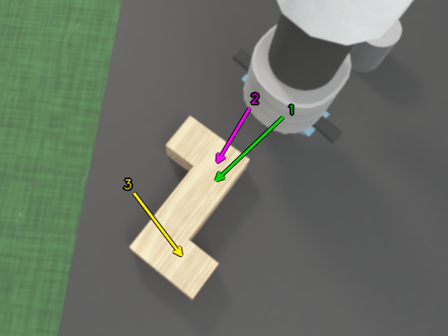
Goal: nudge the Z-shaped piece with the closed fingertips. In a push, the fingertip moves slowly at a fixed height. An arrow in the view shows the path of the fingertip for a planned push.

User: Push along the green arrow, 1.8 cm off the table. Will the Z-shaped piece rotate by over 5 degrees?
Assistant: No.
